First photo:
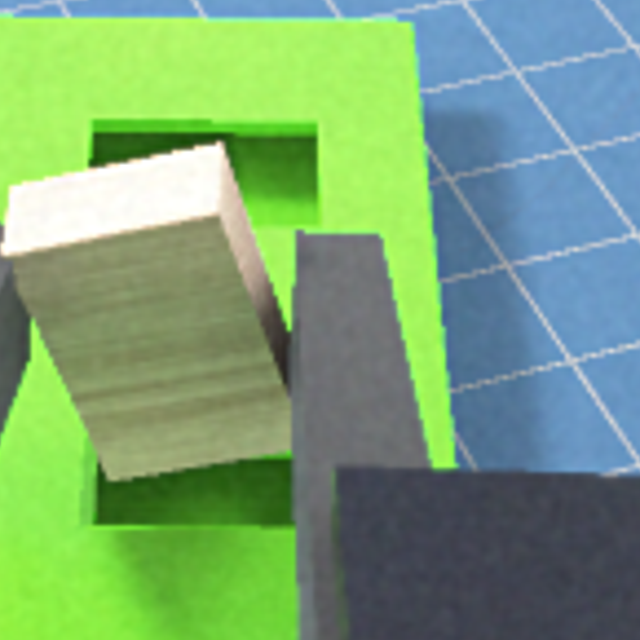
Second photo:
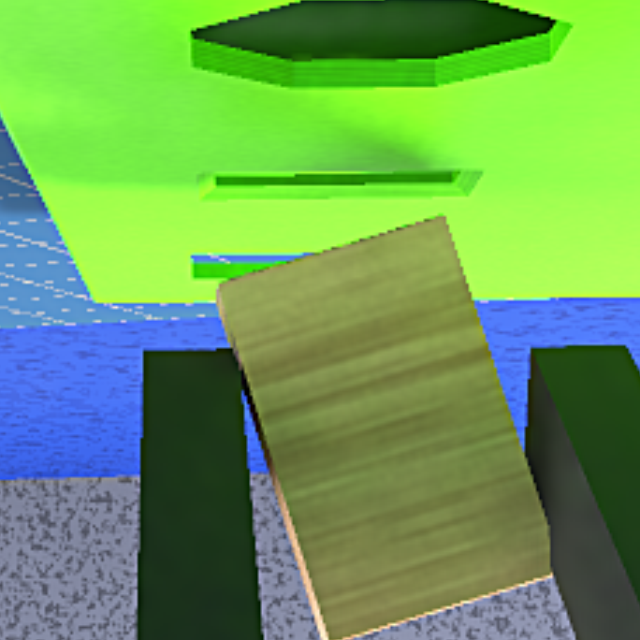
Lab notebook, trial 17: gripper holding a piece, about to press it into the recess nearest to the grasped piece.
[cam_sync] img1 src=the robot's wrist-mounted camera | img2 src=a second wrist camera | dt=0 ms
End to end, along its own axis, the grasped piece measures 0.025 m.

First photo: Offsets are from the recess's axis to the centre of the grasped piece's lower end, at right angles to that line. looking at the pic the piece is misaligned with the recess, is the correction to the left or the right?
to the left

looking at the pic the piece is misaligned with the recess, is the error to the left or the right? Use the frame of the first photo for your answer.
to the right

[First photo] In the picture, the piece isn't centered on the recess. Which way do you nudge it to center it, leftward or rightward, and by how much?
Leftward, 0.7 mm

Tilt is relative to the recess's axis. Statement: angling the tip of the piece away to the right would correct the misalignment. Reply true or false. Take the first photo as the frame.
false

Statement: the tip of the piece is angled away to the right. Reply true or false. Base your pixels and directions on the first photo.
true

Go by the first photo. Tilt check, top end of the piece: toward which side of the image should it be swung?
Right

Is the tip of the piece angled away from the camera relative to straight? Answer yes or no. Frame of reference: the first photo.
yes

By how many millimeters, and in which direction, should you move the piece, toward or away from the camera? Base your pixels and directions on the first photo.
0.9 mm toward the camera

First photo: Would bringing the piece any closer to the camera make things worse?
No
